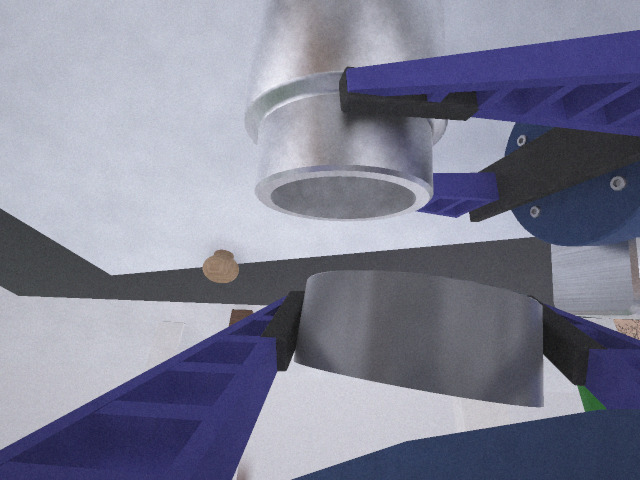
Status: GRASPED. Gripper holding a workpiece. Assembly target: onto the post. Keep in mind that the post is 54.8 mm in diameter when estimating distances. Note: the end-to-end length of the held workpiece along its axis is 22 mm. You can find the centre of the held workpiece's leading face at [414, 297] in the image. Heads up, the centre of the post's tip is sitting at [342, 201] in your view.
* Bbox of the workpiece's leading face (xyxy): [307, 269, 542, 316]
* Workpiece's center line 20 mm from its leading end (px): [408, 373]
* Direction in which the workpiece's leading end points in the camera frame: [0.16, -0.95, 0.28]
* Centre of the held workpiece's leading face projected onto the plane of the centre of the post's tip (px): [413, 195]
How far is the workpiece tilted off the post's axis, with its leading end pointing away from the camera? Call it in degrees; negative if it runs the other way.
+7
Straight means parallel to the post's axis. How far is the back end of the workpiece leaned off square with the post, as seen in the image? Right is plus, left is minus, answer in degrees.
-6°
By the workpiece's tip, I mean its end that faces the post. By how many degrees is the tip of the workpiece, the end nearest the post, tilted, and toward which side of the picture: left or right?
6° to the right
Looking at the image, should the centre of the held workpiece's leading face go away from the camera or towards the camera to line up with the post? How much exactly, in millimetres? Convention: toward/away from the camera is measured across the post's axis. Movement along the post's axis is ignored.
Away, 5.1 mm
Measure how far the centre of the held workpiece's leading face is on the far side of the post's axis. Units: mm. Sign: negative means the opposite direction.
-5.1
